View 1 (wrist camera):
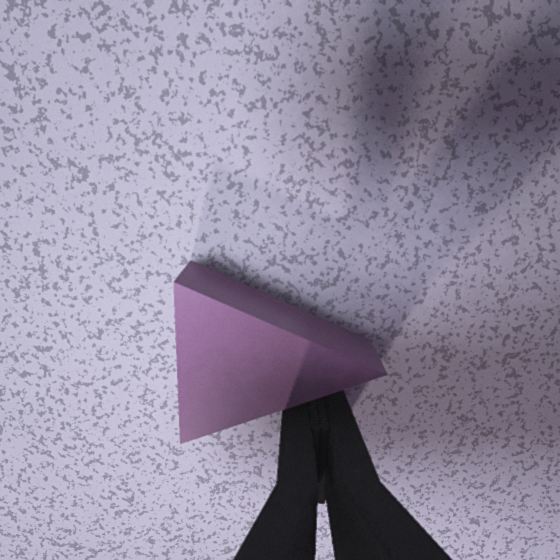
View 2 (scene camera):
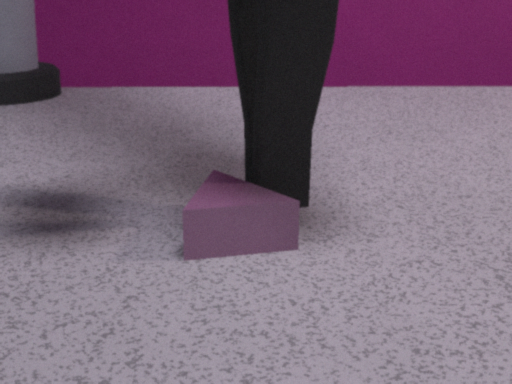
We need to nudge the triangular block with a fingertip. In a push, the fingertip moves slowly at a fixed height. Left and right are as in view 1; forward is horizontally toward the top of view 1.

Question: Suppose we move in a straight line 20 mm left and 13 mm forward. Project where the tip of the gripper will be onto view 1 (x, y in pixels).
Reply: (233, 379)

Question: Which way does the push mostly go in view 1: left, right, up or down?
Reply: left

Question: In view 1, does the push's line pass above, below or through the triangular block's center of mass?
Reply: Below it

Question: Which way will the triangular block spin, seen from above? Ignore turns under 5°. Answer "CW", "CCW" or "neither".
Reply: CW
